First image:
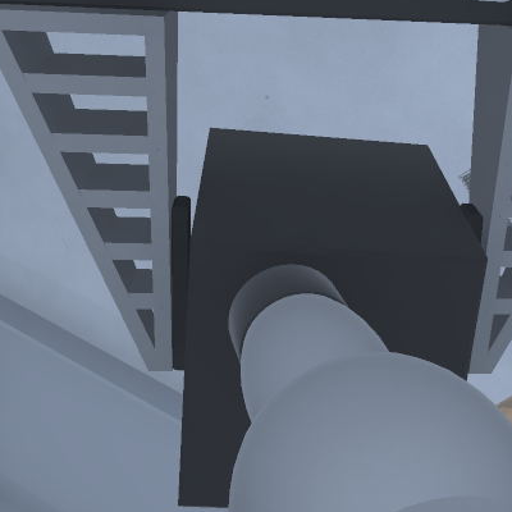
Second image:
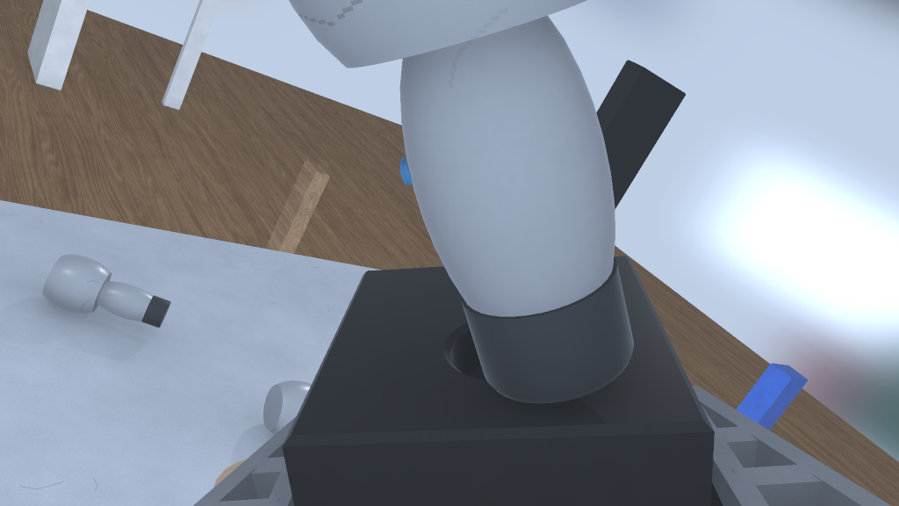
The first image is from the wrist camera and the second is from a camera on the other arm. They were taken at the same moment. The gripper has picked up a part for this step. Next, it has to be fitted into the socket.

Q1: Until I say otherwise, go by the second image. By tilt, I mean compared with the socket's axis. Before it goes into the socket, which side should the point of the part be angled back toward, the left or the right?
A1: It should be angled back toward the left.
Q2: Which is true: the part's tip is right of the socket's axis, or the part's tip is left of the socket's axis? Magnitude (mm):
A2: Right, 4.2 mm
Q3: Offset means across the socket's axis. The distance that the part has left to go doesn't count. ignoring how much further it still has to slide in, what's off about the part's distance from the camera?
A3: it's too close
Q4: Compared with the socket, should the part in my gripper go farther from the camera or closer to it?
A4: It should go farther from the camera.
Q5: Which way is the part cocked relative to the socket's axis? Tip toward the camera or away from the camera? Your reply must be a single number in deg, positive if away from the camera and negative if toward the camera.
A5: 2
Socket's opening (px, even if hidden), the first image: (308, 361)
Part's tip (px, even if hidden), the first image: (284, 316)
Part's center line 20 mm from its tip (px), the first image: (320, 386)
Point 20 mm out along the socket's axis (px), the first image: (315, 439)
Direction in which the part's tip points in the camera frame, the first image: [-0.26, -0.37, 0.89]
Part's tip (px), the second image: (558, 359)
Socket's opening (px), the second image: (519, 343)
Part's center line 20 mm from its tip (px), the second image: (511, 180)
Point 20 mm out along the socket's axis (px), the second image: (508, 177)
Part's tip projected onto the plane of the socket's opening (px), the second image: (559, 378)
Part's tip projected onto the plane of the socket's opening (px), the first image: (284, 308)
